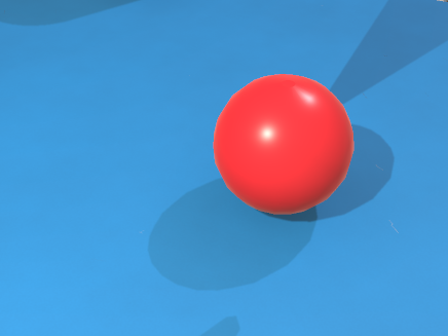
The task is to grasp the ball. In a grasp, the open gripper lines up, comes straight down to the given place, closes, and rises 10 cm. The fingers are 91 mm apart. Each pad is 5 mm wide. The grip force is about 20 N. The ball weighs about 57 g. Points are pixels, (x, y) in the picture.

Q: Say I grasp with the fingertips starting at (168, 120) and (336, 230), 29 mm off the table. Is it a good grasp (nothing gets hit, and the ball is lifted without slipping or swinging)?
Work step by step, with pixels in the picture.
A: Way in: clear.
The fingers overlap it by 17 mm from their tips.
They meet a corner or a slope.
That's too steep for friction to hold.
Answer: No
